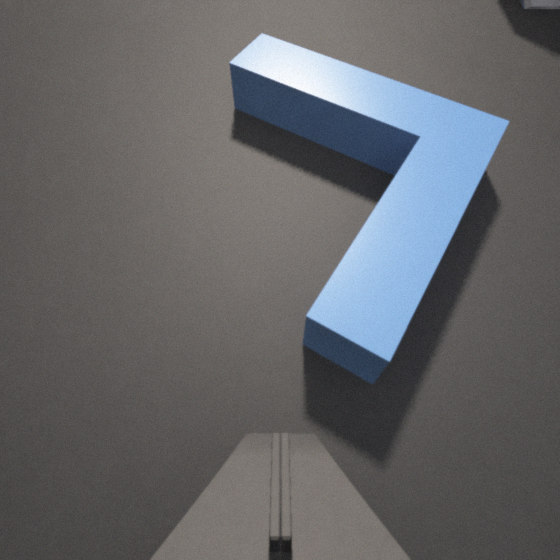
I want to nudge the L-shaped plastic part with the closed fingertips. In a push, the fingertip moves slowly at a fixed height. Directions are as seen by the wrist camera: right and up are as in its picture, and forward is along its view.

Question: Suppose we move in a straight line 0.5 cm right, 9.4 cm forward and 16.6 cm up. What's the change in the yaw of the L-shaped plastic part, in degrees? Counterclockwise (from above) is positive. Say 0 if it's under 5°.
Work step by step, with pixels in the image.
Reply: The push goes from (280, 438) to (289, 31).
In the image, it goes mostly up.
The center of mass is at (372, 165). Projected to the push's height, it's at (374, 158).
The push's line passes left of the center of mass.
Pushing up, left of the center of mass, turns it clockwise.
Answer: -55

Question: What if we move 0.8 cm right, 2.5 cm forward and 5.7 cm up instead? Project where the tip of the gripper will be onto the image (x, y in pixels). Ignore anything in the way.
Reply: (305, 236)

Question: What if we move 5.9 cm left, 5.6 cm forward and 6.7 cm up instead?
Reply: (134, 219)

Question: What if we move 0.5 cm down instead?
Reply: (280, 458)
